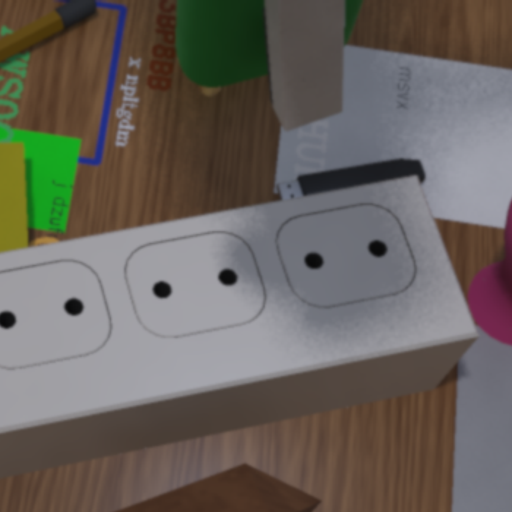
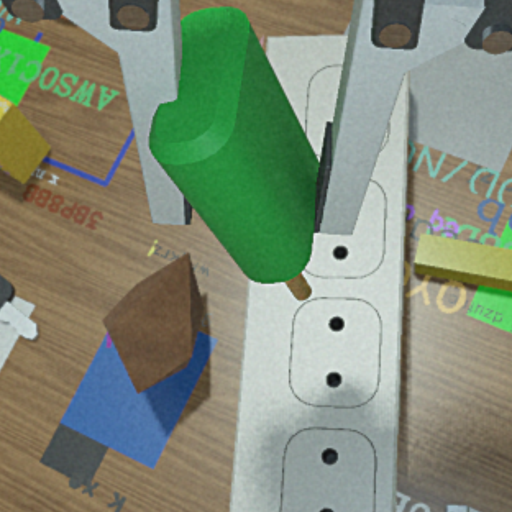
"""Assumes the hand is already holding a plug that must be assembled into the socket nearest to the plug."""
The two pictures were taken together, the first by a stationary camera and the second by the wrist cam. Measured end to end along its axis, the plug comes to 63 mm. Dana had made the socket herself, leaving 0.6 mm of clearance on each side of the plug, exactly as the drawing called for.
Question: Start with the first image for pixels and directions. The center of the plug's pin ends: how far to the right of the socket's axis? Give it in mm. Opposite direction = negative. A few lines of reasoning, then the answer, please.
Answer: Lower end at (255, 74), socket at (195, 283)
Gap along the axis ≈ 91.3 mm
Pushed straight in, it lands at (191, 282)
Its miss has a component of 3.5 px to the left
Scale that way ≈ 3.6 px/mm
Offset = 3.5 / 3.6 = 1.0 mm
Final answer: -1.0
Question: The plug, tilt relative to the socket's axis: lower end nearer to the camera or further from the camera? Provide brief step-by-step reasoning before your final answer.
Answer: Lower end at (255, 74)
20 mm back along its center line: (263, 31)
If it were straight, that would be at (275, 8)
The difference has a component of 22.7 px nearer to the camera
At about 4.22 px/mm, that's 22.7 / 4.22 = 5.4 mm
Its upper end leans asin(5.4 / 20) = 16° that way, so its lower end points further from the camera
Final answer: Further
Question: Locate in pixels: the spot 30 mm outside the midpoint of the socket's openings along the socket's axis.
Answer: (212, 228)
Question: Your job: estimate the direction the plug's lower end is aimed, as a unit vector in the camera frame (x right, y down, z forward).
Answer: [0.09, 0.11, 0.99]
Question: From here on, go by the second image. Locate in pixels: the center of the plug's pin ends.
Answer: (307, 256)
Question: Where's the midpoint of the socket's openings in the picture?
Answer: (335, 351)
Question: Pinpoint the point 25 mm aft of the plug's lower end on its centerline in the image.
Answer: (270, 197)
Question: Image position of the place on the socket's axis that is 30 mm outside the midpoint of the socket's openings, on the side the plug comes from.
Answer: (327, 328)
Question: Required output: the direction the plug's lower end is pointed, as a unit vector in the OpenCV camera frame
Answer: [0.34, 0.42, 0.84]
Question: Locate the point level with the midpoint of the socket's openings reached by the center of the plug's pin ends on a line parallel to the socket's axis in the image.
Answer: (336, 349)
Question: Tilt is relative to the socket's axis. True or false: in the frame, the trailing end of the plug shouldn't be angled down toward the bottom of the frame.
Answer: False
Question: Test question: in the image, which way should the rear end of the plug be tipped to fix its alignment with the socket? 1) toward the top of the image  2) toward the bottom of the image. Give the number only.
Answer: 2
